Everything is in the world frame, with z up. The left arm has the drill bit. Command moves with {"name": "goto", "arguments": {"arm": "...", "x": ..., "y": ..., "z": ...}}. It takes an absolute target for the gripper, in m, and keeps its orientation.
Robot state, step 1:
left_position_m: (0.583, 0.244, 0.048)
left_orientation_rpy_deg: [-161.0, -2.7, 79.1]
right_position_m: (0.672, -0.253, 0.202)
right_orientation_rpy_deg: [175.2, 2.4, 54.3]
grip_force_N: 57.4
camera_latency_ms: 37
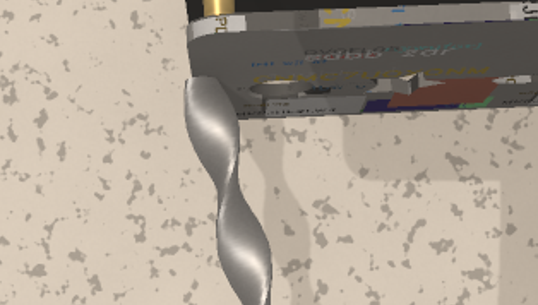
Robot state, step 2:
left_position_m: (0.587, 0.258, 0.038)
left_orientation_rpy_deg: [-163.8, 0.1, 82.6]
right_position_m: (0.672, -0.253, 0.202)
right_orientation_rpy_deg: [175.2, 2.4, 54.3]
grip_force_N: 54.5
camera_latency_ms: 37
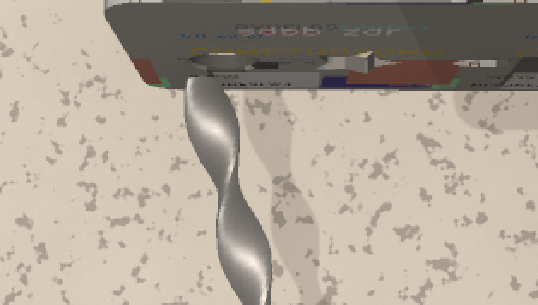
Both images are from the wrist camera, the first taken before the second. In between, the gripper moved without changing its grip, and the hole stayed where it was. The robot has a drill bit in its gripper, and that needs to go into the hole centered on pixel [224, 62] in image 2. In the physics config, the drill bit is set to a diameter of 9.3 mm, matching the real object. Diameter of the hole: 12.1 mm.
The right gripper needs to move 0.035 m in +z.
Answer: {"name": "goto", "arguments": {"arm": "right", "x": 0.672, "y": -0.253, "z": 0.237}}
